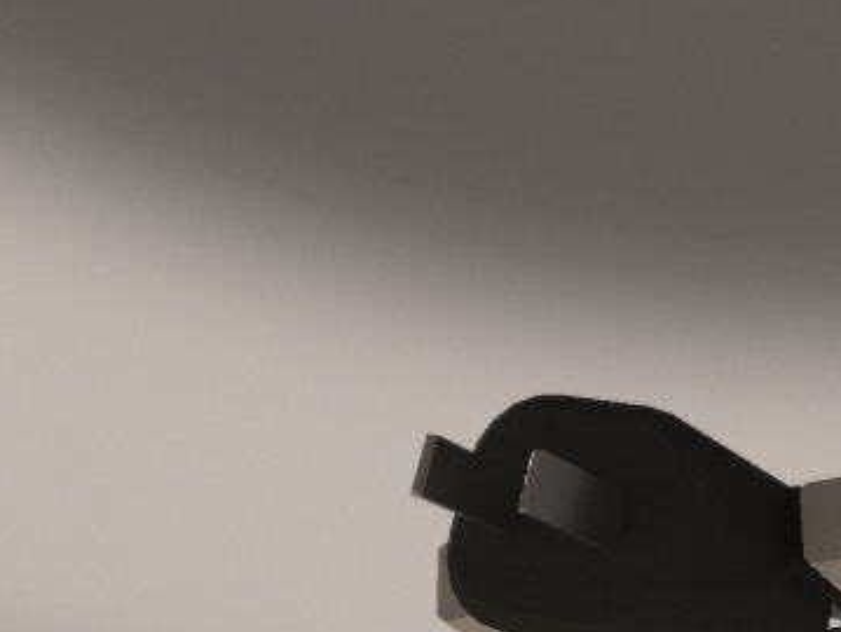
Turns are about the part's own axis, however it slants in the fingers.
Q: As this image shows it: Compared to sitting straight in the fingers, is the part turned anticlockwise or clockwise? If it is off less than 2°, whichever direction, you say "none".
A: Clockwise
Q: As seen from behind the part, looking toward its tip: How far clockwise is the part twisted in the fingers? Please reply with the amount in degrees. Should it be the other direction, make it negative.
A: -18.2
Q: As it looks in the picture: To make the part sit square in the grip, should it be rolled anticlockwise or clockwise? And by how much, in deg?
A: Anticlockwise, 18.2°
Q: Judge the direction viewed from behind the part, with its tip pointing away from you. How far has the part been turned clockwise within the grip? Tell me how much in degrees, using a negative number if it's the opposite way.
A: -18.2
